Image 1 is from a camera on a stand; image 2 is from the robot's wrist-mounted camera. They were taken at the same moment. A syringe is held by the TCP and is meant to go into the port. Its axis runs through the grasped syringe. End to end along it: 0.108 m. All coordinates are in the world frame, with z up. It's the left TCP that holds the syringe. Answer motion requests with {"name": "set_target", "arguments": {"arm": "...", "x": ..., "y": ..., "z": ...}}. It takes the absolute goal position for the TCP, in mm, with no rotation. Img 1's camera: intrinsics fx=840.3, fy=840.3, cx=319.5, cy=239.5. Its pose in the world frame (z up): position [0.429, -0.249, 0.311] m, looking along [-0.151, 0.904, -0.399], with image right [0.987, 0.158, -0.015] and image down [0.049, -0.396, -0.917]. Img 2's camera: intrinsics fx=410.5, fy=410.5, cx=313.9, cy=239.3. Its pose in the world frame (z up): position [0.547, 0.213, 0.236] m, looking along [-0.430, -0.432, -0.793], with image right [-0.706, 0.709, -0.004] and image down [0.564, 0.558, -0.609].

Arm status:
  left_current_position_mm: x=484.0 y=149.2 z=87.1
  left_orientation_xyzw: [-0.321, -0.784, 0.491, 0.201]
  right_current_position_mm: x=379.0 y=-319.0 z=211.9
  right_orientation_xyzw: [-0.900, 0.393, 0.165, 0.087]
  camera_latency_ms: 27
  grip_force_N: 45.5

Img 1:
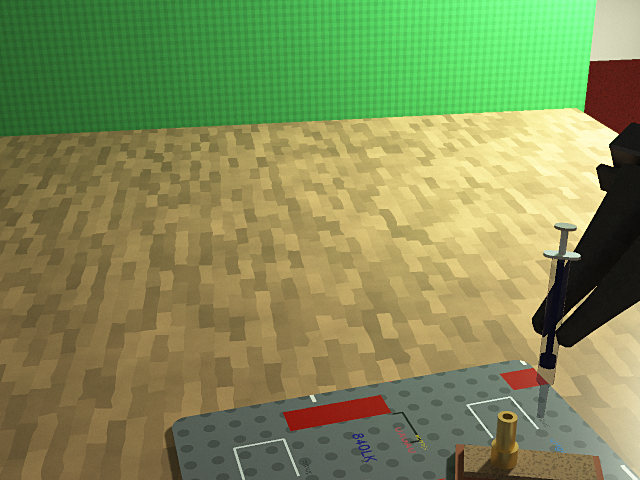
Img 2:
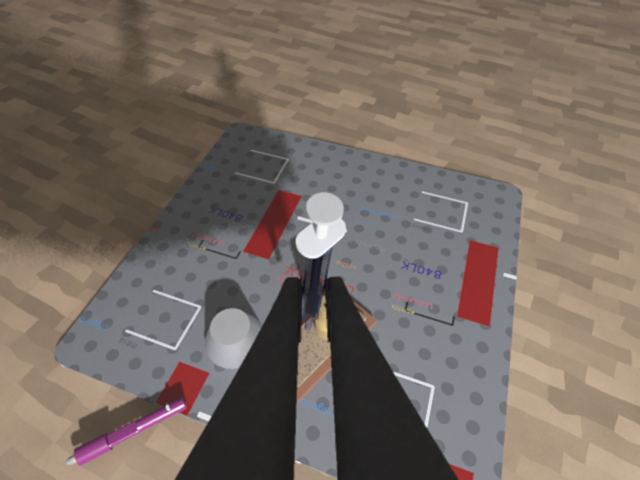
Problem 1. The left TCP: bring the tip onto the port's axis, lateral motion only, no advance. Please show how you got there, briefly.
Now at x=484.0 y=149.2 z=87.1
Move by x=-17.5 y=-1.9 z=0.0
x: 484.0 - 17.5 = 466.5
y: 149.2 - 1.9 = 147.3
z: 87.1 + 0.0 = 87.1
Final answer: {"name": "set_target", "arguments": {"arm": "left", "x": 466.5, "y": 147.3, "z": 87.1}}
